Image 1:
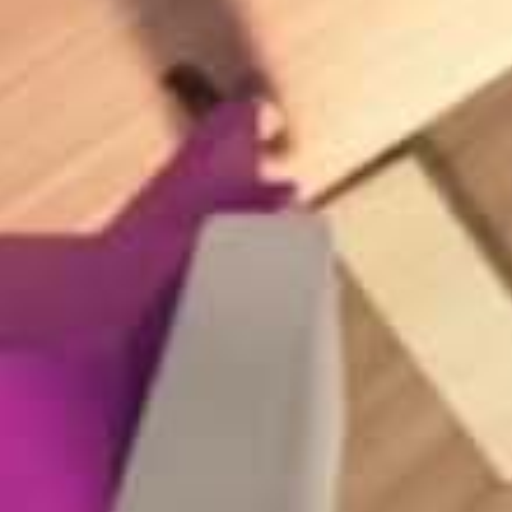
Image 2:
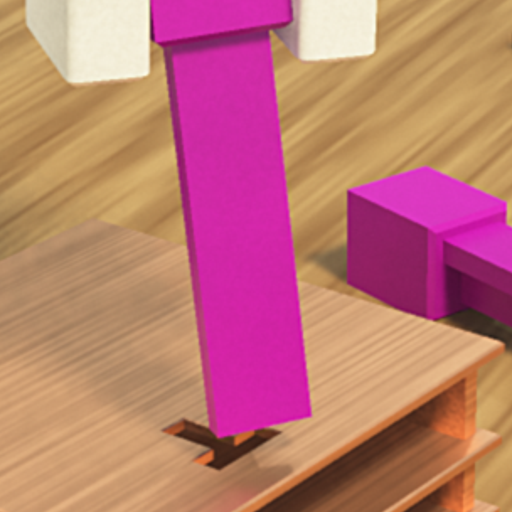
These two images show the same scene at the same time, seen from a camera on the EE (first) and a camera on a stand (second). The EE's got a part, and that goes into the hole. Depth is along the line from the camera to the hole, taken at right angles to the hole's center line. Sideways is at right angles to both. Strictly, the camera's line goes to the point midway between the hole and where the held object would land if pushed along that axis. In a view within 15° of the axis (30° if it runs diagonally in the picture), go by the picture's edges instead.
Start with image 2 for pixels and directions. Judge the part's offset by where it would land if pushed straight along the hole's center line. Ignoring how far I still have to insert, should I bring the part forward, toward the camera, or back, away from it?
I should bring it back.
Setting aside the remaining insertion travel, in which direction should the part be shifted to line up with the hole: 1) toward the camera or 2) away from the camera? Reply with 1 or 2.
2
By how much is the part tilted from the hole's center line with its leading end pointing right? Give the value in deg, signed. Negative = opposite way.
6
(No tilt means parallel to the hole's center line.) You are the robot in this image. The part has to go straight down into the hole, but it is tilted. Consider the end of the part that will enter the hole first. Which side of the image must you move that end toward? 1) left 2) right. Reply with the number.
1
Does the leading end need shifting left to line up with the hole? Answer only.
yes
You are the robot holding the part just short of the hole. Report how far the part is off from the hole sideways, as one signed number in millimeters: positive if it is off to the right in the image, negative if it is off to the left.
+5 mm
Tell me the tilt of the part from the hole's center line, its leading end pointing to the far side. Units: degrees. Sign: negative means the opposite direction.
-8
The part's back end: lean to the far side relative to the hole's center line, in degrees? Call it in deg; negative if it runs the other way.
8
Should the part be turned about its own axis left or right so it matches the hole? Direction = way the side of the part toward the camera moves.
right
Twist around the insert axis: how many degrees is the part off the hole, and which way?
34°, clockwise
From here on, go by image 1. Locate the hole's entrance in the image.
(208, 113)
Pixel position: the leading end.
(241, 159)
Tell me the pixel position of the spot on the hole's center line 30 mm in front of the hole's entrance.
(156, 229)
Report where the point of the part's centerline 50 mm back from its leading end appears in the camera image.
(117, 316)
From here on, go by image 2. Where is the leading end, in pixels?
(250, 413)
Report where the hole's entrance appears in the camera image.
(211, 437)
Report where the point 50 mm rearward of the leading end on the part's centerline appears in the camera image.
(209, 62)
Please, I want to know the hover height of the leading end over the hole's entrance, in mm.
5 mm
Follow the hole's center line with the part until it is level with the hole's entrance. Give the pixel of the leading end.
(251, 444)
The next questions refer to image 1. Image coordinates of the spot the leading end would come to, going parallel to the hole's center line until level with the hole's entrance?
(248, 142)
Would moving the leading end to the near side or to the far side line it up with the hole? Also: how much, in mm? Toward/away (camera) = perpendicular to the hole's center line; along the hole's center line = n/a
near side, 2 mm
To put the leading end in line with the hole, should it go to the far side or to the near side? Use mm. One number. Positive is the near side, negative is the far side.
2
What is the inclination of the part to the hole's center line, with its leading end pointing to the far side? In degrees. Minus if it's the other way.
7
